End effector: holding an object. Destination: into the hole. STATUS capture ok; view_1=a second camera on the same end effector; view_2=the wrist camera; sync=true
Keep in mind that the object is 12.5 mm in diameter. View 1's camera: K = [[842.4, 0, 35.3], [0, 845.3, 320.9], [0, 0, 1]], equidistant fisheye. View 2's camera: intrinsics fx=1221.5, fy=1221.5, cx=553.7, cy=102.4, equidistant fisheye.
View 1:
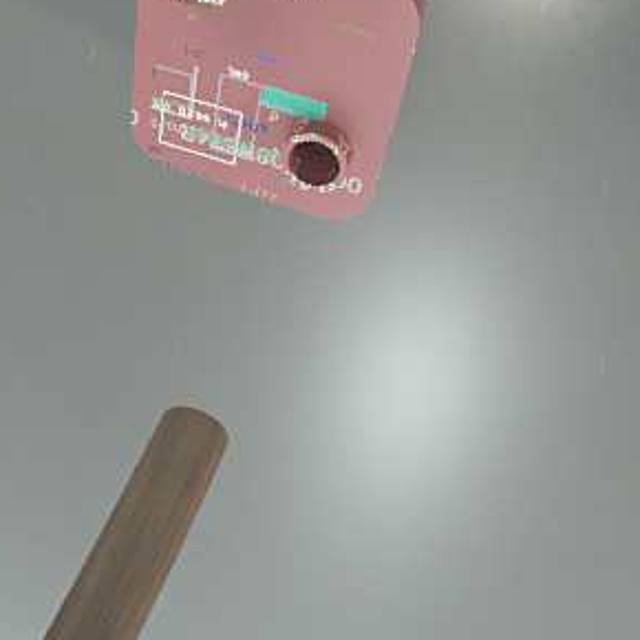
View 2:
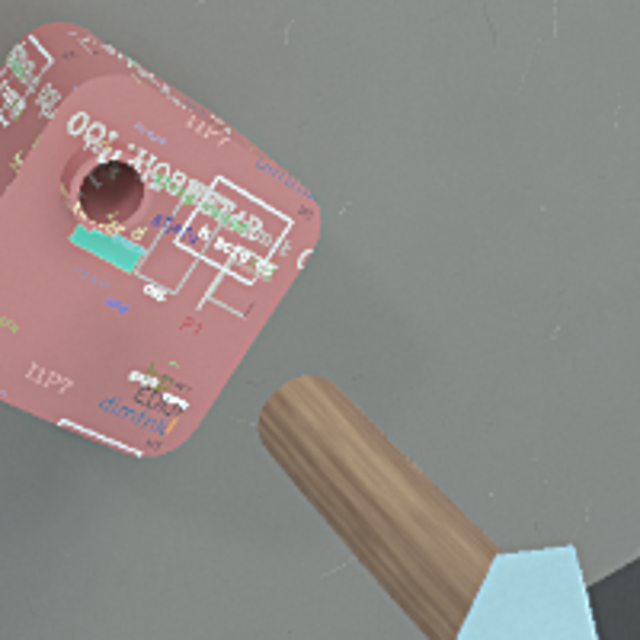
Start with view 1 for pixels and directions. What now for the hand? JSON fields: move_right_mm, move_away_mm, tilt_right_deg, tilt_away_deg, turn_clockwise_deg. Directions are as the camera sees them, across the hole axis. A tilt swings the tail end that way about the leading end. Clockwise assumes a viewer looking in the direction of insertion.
{"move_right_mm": 0.1, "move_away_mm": -0.1, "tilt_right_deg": 0, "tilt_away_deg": 0, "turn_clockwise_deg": 0}
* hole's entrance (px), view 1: (313, 163)
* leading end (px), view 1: (194, 431)
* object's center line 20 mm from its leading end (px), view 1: (149, 525)
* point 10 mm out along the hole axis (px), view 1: (303, 187)
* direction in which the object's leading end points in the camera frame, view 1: [0.46, -0.67, 0.58]
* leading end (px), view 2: (301, 417)
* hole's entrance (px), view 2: (111, 193)
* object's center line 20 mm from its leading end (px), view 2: (376, 499)
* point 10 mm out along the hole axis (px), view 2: (127, 213)
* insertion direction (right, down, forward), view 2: [-0.59, -0.29, 0.76]
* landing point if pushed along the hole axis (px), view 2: (112, 193)
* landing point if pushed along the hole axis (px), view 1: (313, 164)
